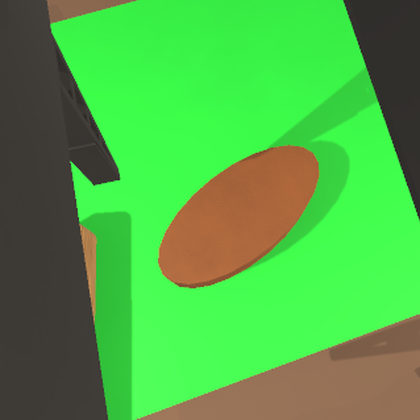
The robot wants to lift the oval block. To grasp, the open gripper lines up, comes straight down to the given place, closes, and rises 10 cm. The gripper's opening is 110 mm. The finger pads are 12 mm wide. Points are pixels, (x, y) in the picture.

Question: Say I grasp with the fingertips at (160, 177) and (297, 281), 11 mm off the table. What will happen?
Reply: It's held firmly, and lifts cleanly.
